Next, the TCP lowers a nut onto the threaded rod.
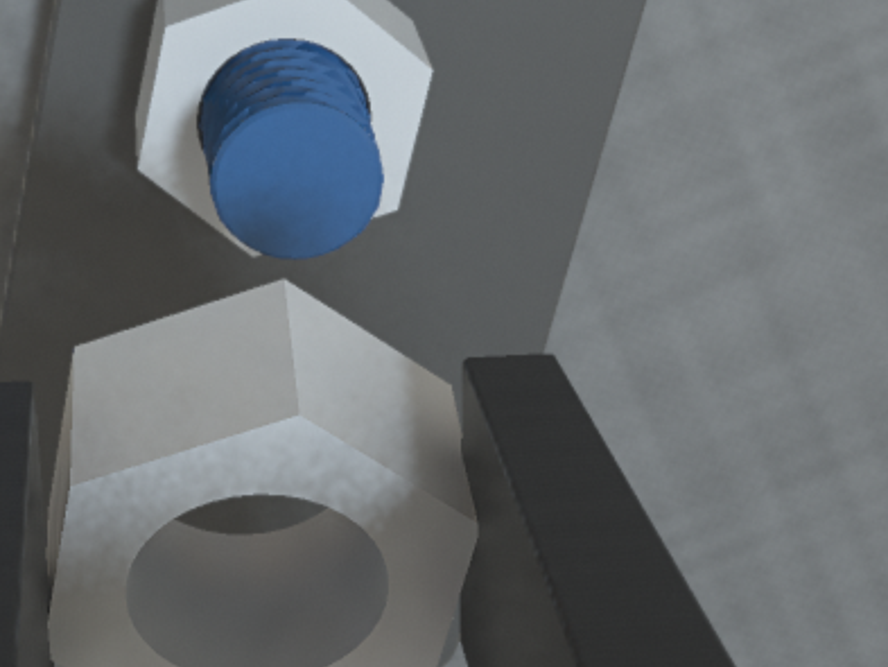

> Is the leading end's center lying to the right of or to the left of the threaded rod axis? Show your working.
Leading end at (245,446), threaded rod at (297,184)
Gap along the axis ≈ 42.6 mm
Pushed straight on, it lands at (213,183)
Its miss has a component of 82.6 px to the left
Scale that way ≈ 11.3 px/mm
Offset = 82.6 / 11.3 = 7.3 mm
Final answer: Left
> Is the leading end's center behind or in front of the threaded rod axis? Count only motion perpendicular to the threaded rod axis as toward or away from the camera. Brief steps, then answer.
Leading end at (245,446), threaded rod at (297,184)
Gap along the axis ≈ 42.6 mm
Pushed straight on, it lands at (213,183)
Its miss has a component of 14.4 px toward the viewer
Scale that way ≈ 10.21 px/mm
Offset = 14.4 / 10.21 = 1.4 mm
Final answer: In front
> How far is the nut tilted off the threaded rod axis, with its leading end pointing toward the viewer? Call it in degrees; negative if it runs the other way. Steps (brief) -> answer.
If it were straight, the nut would be seen about 33° from end-on
It's seen about 42° from end-on
Its rear end leans 42 - 33 = 9° away from the viewer, so its leading end points toward the viewer
Final answer: +9
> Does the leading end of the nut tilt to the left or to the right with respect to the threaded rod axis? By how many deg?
Right, 2 degrees
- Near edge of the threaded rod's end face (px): (285,110)
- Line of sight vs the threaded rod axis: 26 degrees
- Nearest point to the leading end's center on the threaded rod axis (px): (353,446)
